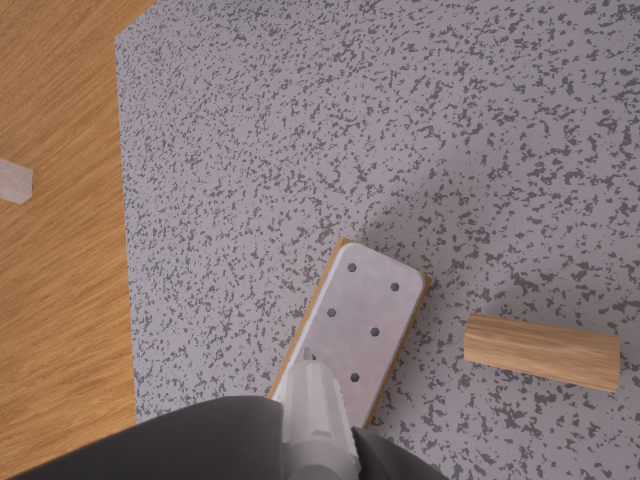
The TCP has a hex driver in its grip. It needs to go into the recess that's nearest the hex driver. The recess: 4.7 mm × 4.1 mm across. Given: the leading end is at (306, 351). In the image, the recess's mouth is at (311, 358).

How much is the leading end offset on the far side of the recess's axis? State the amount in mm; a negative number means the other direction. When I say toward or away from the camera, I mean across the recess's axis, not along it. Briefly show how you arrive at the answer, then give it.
Leading end at (306, 351), recess at (311, 358)
Gap along the axis ≈ 13.9 mm
Pushed straight in, it lands at (306, 342)
Its miss has a component of 16.0 px nearer to the camera
Scale that way ≈ 2.15 px/mm
Offset = 16.0 / 2.15 = 7.4 mm
Answer: -7.4

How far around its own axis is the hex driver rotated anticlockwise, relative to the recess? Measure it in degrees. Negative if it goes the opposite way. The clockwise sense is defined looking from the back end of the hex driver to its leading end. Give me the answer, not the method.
+5

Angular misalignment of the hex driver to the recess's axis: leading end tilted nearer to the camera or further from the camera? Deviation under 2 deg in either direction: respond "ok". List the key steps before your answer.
Leading end at (306, 351)
50 mm back along its center line: (309, 395)
If it were straight, that would be at (309, 395)
The difference has a component of 0.0 px nearer to the camera
At about 3.27 px/mm, that's 0.0 / 3.27 = 0.0 mm
Its back end leans asin(0.0 / 50) = 0° that way
Answer: ok

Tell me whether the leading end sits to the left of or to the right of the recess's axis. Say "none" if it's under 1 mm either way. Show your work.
Leading end at (306, 351), recess at (311, 358)
Gap along the axis ≈ 13.9 mm
Pushed straight in, it lands at (306, 342)
Its miss has a component of 3.6 px to the left
Scale that way ≈ 2.14 px/mm
Offset = 3.6 / 2.14 = 1.7 mm
Answer: Left

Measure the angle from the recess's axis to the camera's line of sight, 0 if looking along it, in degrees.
16 deg

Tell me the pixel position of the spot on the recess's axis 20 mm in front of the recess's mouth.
(312, 372)

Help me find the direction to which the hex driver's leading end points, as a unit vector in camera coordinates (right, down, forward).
[-0.07, 0.02, 1.00]

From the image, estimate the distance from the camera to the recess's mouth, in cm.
19.5 cm
